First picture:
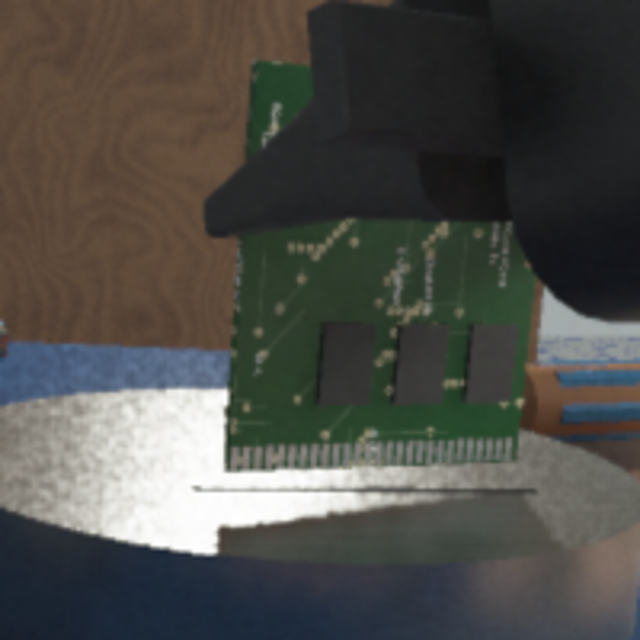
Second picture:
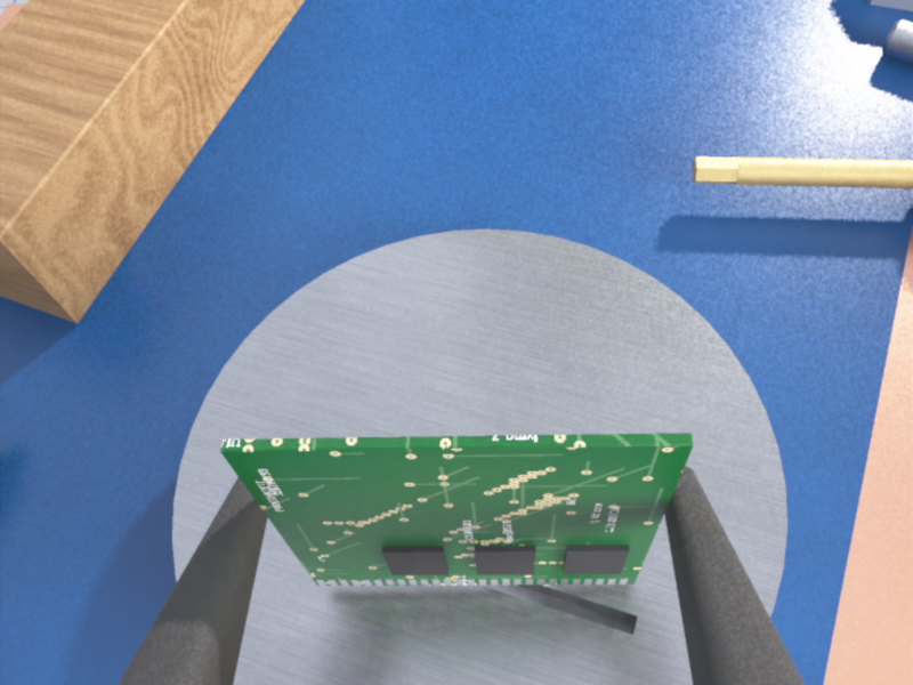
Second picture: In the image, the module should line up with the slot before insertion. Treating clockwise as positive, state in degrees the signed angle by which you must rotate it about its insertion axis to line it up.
+19°
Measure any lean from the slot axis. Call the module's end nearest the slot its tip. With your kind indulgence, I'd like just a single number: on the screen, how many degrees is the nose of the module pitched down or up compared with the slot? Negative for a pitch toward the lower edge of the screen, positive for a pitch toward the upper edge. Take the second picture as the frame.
-2°
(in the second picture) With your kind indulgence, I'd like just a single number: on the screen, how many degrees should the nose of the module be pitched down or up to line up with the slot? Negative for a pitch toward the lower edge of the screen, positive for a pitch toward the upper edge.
+2°
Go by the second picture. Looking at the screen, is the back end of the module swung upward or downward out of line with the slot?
upward
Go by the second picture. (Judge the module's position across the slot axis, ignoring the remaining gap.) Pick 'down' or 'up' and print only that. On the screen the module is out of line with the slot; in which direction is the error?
down
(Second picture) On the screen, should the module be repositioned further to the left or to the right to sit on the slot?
It should be repositioned further to the right.
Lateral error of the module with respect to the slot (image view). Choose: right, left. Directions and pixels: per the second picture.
Left
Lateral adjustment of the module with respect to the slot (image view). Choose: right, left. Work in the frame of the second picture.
Right
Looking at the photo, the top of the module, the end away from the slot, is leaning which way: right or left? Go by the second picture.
right
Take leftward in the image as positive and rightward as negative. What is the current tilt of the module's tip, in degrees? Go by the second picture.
2°
